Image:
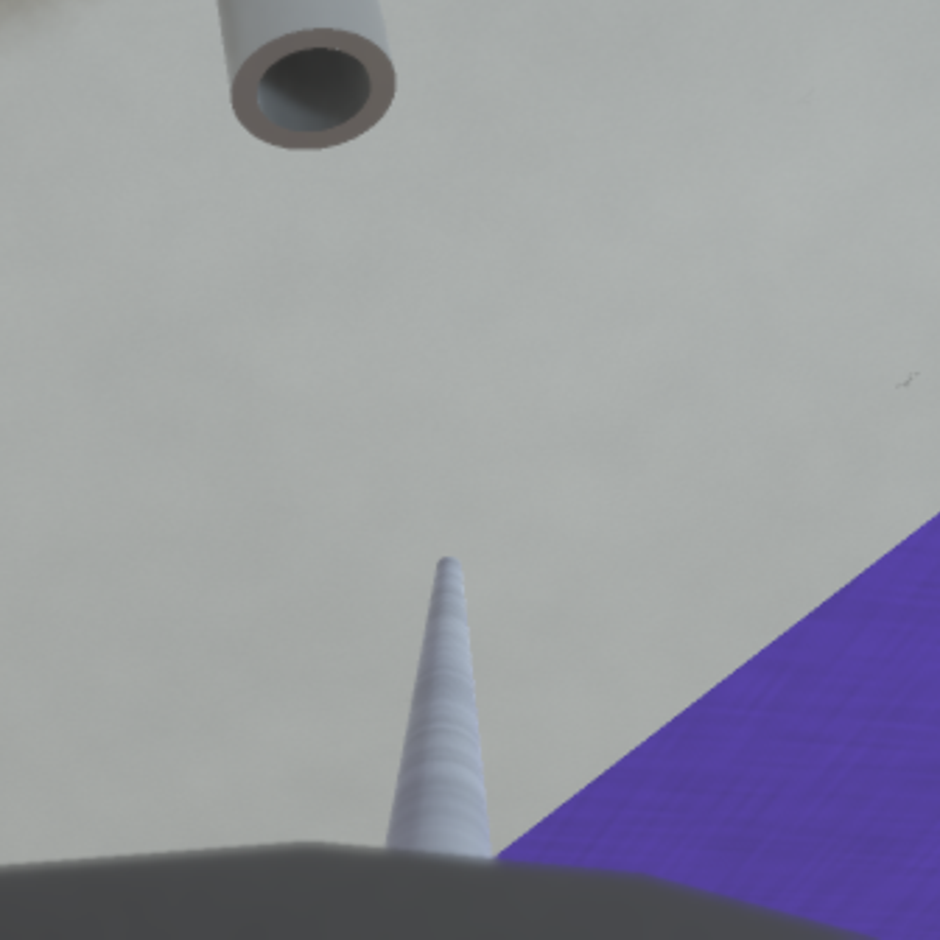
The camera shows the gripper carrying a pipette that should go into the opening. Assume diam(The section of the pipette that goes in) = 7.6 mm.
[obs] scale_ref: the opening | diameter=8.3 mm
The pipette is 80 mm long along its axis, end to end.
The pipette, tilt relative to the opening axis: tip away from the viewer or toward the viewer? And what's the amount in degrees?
18 degrees away

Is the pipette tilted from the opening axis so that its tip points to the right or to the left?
right
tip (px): (449, 566)
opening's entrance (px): (314, 90)
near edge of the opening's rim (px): (305, 49)
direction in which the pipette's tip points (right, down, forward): [0.01, -0.47, 0.88]
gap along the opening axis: 42.3 mm
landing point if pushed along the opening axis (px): (354, 89)
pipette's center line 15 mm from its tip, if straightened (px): (492, 785)
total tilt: 20 degrees
